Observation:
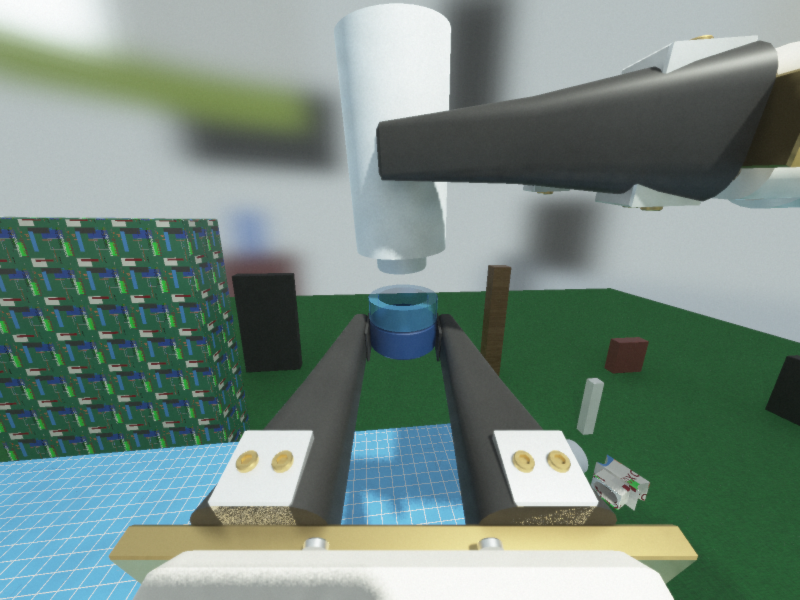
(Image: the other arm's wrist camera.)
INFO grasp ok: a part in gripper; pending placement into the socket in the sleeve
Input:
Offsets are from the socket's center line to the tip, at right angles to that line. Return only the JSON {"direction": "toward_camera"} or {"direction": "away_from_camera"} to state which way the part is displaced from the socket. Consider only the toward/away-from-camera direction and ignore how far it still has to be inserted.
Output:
{"direction": "away_from_camera"}
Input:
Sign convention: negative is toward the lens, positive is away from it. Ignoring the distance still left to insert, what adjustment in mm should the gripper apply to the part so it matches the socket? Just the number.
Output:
-7.0
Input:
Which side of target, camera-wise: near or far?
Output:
Far.
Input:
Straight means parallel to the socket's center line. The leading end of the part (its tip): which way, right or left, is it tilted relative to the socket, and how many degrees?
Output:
Right, 2°
